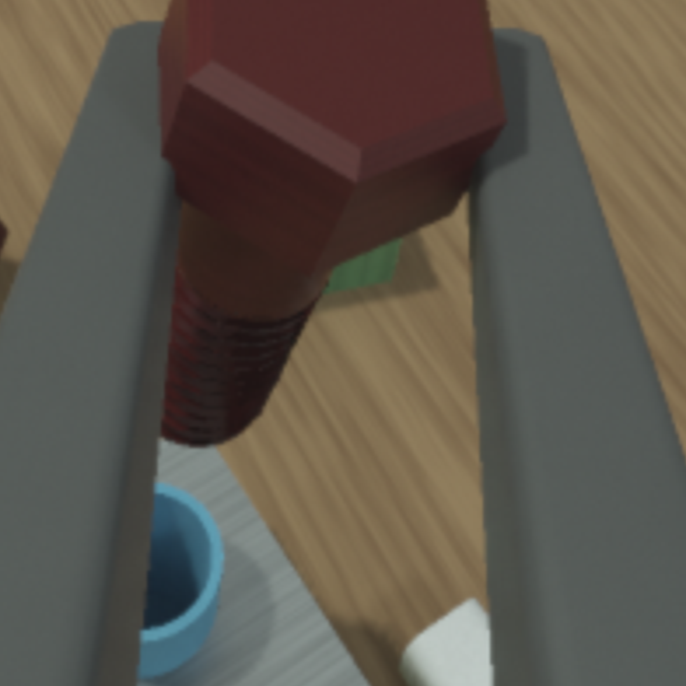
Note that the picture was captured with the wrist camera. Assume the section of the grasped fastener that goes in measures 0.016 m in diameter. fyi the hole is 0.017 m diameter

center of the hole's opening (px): (143, 558)
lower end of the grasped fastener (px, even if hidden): (194, 378)
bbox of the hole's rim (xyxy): [73, 492, 212, 629]
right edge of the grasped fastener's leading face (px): (261, 385)
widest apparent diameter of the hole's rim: 142 px
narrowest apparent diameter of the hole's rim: 134 px
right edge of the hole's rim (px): (212, 560)
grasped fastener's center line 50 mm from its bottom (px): (319, 88)
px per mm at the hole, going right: 8.2
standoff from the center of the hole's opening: 43 mm
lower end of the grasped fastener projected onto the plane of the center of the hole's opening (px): (179, 557)
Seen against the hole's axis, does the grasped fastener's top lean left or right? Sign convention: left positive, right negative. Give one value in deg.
-9.4
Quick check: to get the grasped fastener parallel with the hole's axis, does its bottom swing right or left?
right
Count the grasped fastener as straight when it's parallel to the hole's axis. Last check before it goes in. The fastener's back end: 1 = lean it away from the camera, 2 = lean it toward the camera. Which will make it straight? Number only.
1
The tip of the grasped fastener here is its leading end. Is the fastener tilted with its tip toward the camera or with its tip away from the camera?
It's tilted 1.8° with its tip away from the camera.
